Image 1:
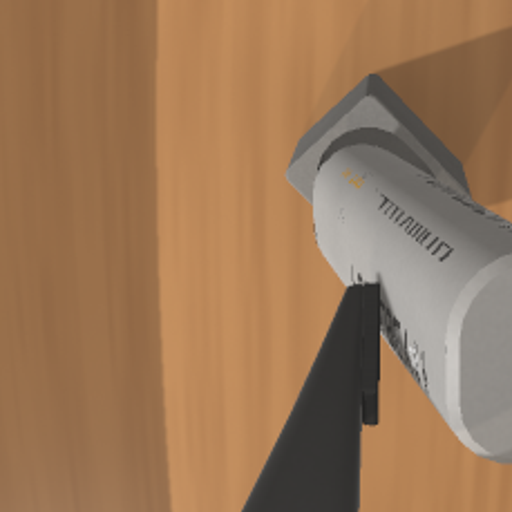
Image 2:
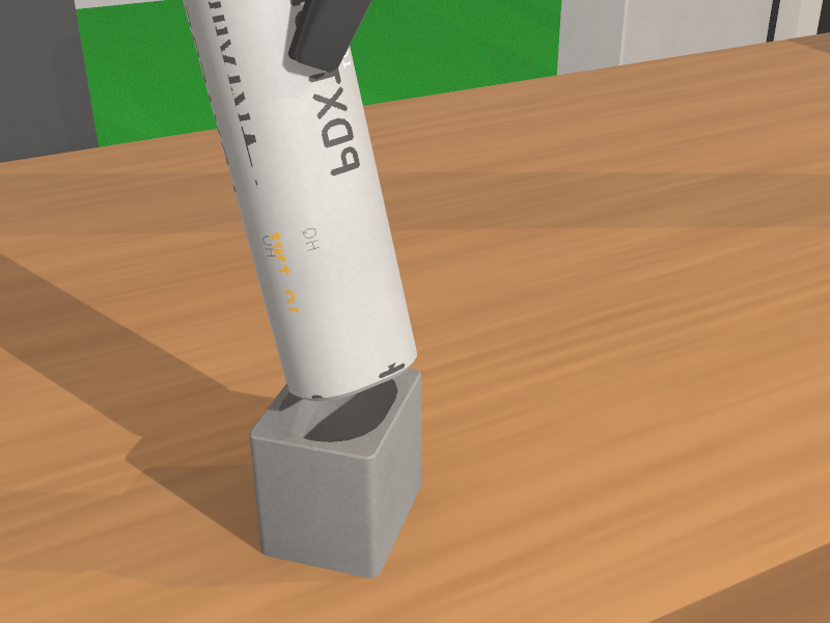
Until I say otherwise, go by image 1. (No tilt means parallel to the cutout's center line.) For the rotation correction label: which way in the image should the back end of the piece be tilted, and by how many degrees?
Left, 12.9°
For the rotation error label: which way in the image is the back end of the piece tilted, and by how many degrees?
Right, 12.9°
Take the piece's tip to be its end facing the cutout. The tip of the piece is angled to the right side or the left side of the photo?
It is angled to the left side.
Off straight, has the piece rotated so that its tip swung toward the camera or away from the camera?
Away from the camera
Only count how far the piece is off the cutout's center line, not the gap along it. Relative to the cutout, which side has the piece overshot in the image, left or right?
Left
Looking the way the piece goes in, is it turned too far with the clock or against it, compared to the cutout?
With it
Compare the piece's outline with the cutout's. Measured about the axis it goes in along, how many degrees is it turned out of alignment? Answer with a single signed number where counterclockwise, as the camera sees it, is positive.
-43.1 degrees
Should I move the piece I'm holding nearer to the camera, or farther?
I should move it nearer.
